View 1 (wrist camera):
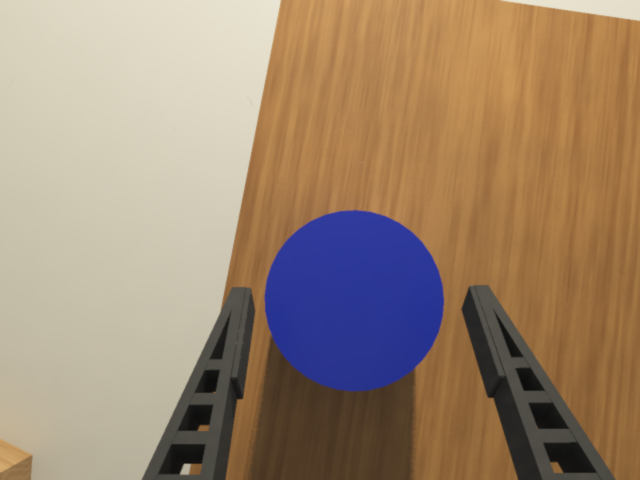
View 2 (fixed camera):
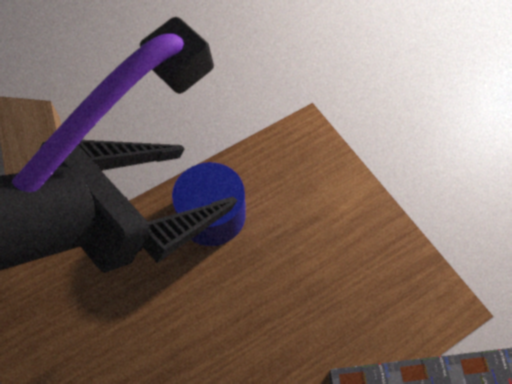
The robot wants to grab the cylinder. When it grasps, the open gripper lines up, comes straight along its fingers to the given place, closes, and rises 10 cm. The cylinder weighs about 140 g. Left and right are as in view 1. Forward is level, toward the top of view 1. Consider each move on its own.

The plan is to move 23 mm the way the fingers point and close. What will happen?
The fingers miss it, and close on air.

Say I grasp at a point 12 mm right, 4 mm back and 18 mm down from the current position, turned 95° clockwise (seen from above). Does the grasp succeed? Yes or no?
No
